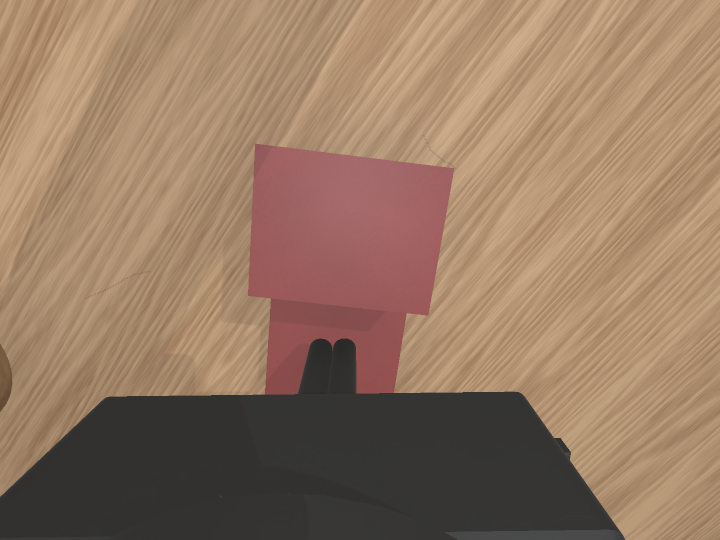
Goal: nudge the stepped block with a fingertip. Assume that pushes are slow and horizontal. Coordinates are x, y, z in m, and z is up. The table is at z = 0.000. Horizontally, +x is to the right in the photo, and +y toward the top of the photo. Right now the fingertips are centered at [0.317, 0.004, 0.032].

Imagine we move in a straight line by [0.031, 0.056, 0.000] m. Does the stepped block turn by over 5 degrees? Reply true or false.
true
